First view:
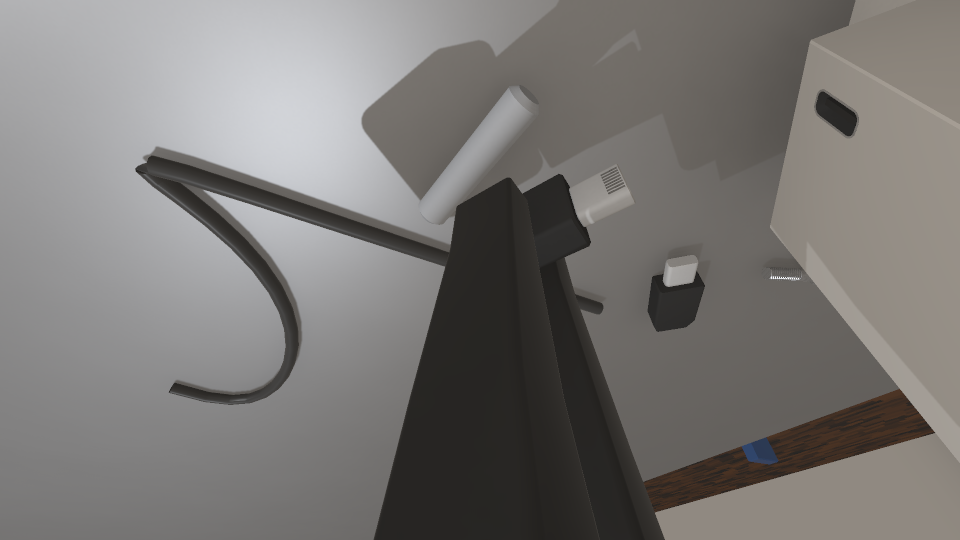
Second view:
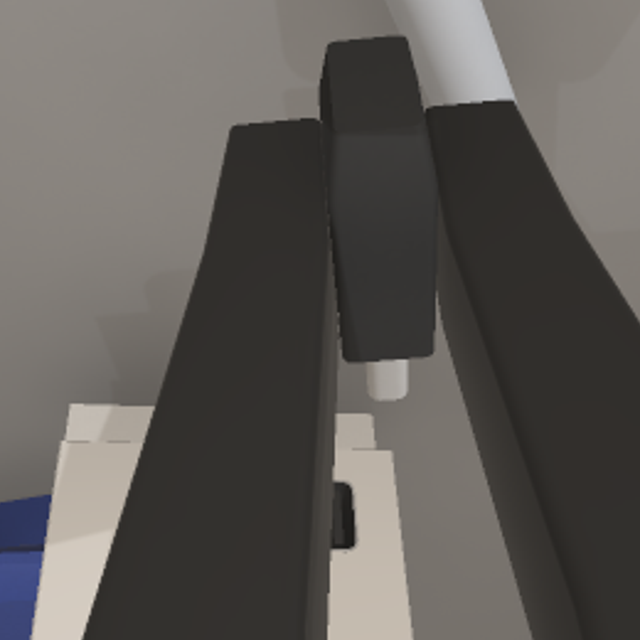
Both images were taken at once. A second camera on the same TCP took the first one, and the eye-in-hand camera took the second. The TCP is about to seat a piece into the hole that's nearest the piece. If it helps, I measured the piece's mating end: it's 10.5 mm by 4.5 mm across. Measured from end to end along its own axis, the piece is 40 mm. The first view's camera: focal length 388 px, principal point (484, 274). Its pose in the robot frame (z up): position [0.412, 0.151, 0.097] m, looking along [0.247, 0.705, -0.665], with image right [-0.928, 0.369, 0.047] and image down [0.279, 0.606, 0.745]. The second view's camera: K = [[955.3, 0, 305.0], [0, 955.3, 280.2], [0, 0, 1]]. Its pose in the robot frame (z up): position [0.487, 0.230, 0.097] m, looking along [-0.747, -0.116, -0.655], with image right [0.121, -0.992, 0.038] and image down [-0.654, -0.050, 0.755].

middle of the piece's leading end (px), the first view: (626, 182)
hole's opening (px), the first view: (835, 113)
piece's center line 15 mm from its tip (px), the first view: (560, 215)
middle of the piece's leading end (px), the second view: (384, 363)
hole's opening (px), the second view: (338, 514)
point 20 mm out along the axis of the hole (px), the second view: (360, 442)
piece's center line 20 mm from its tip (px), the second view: (379, 245)
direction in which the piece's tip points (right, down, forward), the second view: [0.09, 0.66, 0.75]
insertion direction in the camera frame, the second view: [-0.12, 0.65, 0.75]
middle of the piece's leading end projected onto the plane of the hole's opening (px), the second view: (337, 515)
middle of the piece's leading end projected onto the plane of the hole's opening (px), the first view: (835, 113)
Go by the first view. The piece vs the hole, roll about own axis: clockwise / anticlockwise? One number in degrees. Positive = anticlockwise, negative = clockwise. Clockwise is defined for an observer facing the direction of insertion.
0.0
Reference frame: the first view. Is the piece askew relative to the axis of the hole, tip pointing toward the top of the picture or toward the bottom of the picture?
up
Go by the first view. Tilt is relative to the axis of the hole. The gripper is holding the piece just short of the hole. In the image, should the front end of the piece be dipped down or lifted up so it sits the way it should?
down
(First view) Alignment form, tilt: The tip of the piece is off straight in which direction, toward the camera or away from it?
The tip is off straight by 8.2° toward the camera.
